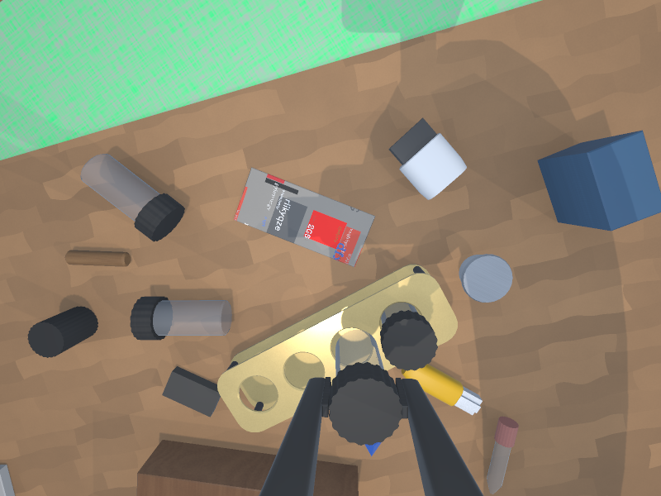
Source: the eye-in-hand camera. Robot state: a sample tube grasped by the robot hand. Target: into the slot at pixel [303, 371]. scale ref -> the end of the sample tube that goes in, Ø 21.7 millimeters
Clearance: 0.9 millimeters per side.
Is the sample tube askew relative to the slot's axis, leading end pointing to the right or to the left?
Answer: Left
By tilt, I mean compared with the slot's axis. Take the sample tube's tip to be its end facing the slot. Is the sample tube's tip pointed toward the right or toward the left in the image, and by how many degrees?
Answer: Toward the left, 2.8°
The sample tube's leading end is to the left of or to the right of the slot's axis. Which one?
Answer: Right
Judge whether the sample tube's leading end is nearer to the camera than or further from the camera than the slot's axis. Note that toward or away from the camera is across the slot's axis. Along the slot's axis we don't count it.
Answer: Nearer
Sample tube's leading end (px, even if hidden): [356, 348]
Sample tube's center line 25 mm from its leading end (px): [359, 373]
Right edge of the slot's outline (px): [323, 374]
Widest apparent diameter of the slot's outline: 40 px
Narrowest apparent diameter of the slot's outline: 37 px
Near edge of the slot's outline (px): [306, 353]
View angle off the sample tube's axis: 25.0°
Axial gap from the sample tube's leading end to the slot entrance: 23.2 mm
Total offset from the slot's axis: 40.0 mm
